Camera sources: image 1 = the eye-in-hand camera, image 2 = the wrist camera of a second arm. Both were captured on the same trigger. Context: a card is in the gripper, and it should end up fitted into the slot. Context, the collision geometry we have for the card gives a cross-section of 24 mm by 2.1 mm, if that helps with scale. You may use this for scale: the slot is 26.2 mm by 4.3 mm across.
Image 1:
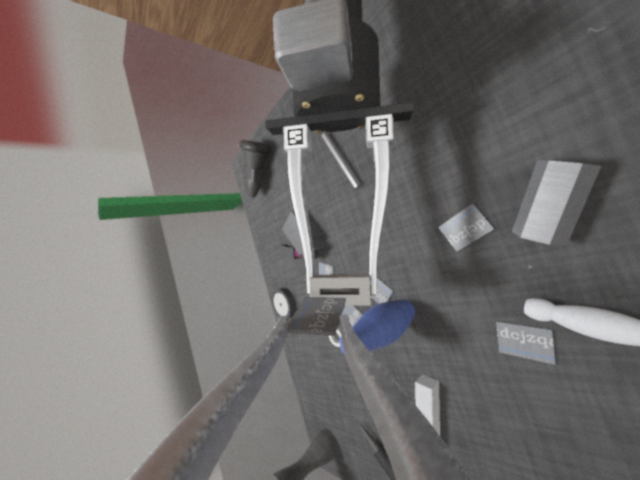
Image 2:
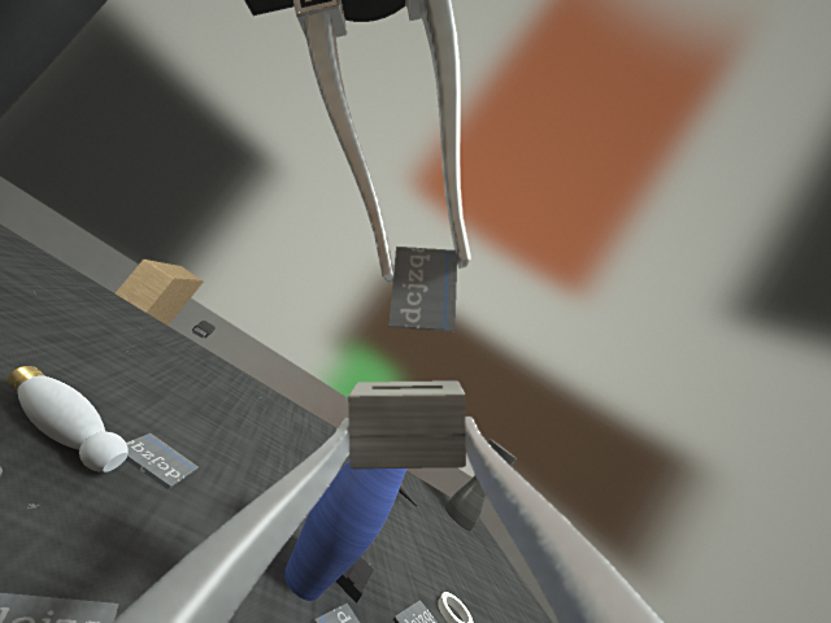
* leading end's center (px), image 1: (325, 298)
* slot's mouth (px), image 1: (339, 291)
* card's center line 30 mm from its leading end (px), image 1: (310, 330)
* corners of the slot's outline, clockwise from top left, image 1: (319, 288), (359, 288), (359, 294), (319, 294)
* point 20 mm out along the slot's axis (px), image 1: (335, 297)
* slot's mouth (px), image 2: (407, 387)
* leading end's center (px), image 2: (421, 328)
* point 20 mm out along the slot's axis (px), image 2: (406, 332)
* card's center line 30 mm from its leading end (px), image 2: (426, 253)
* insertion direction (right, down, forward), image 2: [0.02, 1.00, 0.03]
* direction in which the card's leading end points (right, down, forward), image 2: [-0.07, 0.96, -0.28]
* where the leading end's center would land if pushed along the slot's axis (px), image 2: (422, 386)
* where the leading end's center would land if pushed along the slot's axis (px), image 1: (330, 292)
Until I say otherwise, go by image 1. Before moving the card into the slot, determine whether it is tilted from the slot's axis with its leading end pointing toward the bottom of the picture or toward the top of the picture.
up
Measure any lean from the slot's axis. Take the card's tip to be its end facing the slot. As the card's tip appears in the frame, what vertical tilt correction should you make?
Tip tilted down
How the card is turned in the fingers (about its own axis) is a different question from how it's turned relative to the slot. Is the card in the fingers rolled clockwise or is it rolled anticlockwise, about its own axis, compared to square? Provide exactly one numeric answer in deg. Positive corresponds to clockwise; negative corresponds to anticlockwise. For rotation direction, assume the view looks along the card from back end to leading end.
-5
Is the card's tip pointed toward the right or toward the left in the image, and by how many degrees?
Toward the right, 4°
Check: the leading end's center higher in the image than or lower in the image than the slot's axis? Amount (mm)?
lower, 0.7 mm
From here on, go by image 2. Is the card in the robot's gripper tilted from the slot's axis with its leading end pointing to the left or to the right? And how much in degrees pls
left, 5°
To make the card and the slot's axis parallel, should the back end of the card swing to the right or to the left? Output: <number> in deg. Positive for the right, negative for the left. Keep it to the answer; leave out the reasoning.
-5
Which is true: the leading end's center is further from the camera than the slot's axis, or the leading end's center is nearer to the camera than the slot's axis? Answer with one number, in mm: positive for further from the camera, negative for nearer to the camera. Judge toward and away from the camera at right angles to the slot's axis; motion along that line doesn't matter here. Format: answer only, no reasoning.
0.5
